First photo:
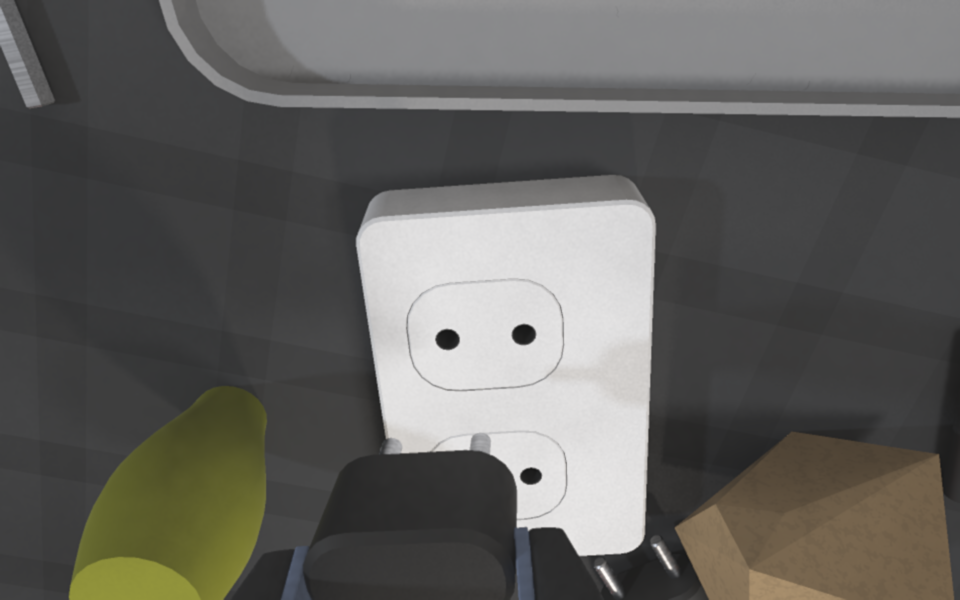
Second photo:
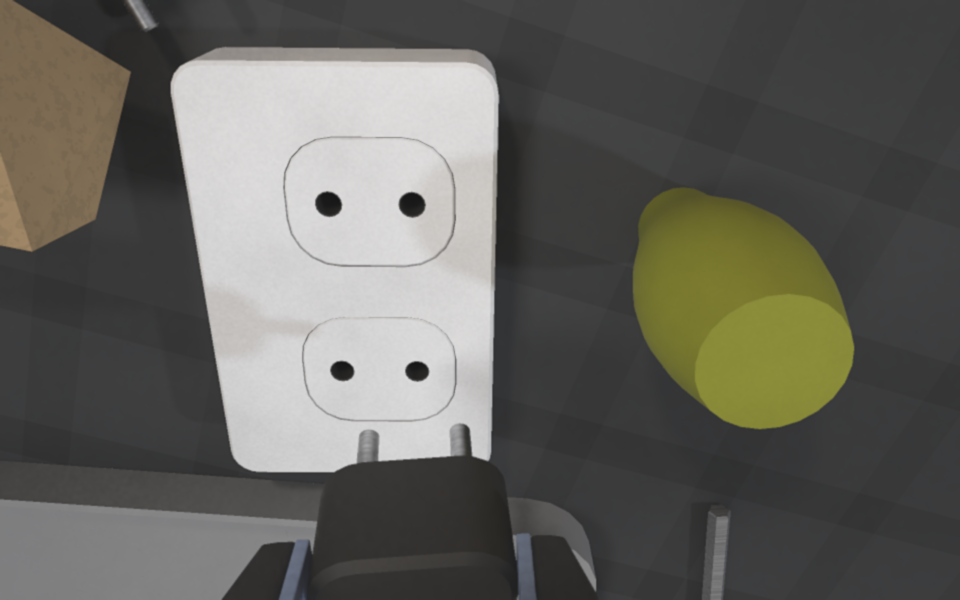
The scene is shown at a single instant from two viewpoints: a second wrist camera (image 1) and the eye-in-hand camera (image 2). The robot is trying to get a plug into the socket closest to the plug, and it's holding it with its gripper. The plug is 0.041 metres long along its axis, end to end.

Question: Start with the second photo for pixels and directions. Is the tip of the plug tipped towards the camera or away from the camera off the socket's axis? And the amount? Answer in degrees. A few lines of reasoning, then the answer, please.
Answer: Tip at (414, 432)
30 mm back along its center line: (414, 547)
If it were straight, that would be at (402, 537)
The difference has a component of 9.1 px away from the camera
At about 4.29 px/mm, that's 9.1 / 4.29 = 2.1 mm
Its back end leans asin(2.1 / 30) = 4° that way, so its tip points towards the camera
=> 4 degrees towards
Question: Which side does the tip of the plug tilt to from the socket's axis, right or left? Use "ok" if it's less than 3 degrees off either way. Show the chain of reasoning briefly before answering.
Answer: Tip at (414, 432)
30 mm back along its center line: (414, 547)
If it were straight, that would be at (402, 537)
The difference has a component of 13.5 px right
At about 5.71 px/mm, that's 13.5 / 5.71 = 2.4 mm
Its back end leans asin(2.4 / 30) = 5° that way, so its tip points left
=> left
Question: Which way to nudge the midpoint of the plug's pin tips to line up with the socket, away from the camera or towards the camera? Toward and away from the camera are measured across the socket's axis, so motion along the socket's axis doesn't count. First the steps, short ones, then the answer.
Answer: The second photo: tip at (414, 432), socket at (379, 371)
The first photo: tip at (436, 442), socket at (485, 337)
Let g be the gap along the axis, d the offset away from the second photo's camera, and s the offset to the right in the second photo
s ≈ 10.2 mm
In the second photo it looks 11.2 mm out along the axis: 0.54 g + 0.84 d - 0.04 s = 11.2
In the first photo it looks 22.0 mm out along the axis: 0.49 g - 0.86 d - 0.12 s = 22.0
Solving: g = 33.7 mm, d = -7.8 mm
=> away
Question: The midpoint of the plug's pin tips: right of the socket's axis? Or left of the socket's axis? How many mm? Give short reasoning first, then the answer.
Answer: Tip at (414, 432), socket at (379, 371)
Gap along the axis ≈ 33.4 mm
Pushed straight in, it lands at (423, 351)
Its miss has a component of 40.4 px right
Scale that way ≈ 3.98 px/mm
Offset = 40.4 / 3.98 = 10.2 mm
=> 10.2 mm right
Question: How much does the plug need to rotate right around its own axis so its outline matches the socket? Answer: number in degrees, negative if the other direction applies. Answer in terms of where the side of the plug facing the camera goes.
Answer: 2
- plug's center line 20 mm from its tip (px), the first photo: (424, 502)
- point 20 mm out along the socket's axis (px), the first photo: (487, 381)
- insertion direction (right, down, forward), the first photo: [-0.01, -0.44, 0.90]
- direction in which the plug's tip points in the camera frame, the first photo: [0.07, -0.37, 0.93]
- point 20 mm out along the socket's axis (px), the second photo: (370, 417)
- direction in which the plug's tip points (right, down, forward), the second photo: [-0.07, -0.51, 0.86]
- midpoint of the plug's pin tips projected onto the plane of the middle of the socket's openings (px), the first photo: (442, 360)
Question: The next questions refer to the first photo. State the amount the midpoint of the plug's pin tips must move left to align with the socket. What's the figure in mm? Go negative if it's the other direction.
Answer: -10.7
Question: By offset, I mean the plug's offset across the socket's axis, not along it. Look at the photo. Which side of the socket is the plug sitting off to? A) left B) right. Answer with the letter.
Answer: A
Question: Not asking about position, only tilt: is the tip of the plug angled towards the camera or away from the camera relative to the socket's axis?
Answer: away
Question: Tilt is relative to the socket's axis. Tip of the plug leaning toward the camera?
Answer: No
